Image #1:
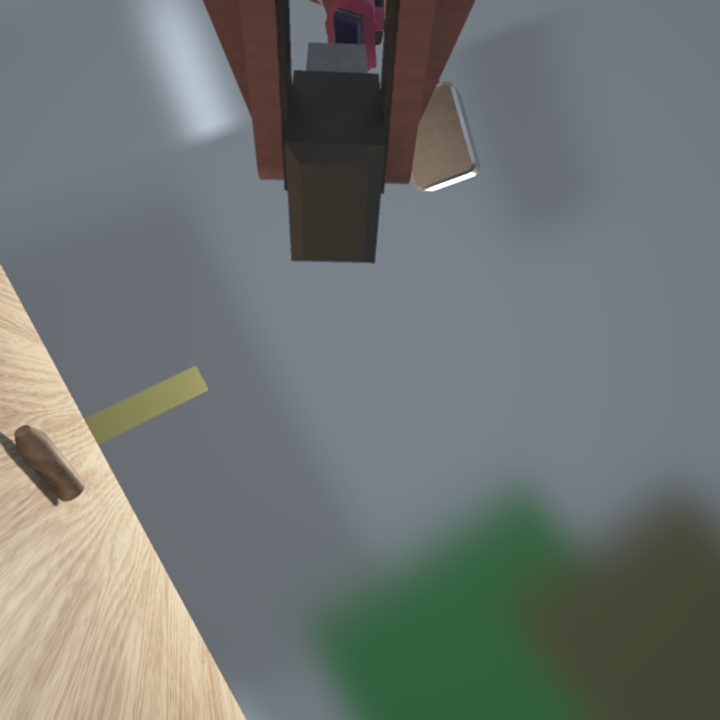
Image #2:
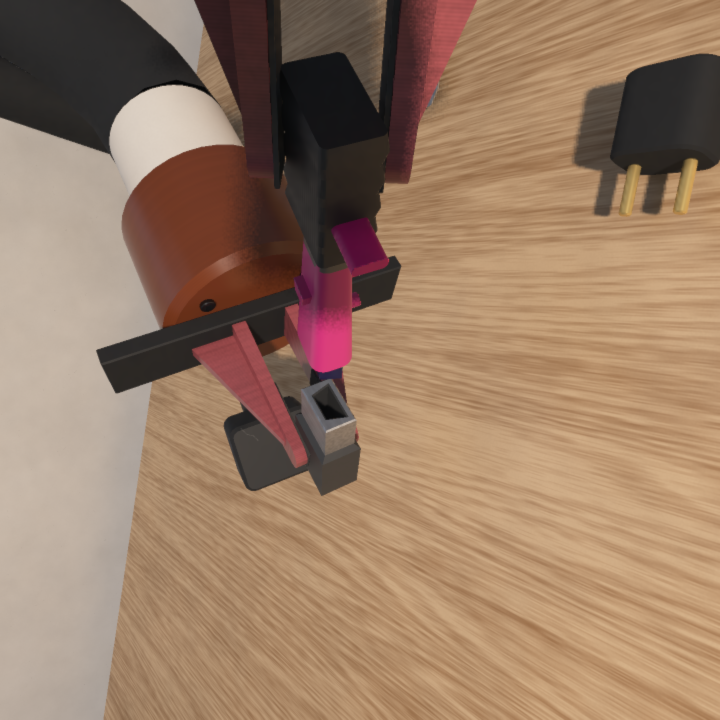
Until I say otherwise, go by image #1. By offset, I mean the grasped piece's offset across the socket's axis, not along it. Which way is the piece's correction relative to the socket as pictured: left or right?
Left
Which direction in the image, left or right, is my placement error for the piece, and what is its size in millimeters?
Right, 1.9 mm
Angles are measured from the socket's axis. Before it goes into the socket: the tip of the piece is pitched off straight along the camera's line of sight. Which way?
Toward the lens
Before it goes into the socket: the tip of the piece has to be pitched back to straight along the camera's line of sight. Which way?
Away from the lens
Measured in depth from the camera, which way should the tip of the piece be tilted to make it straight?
Away from the camera
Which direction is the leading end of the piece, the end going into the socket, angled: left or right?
left
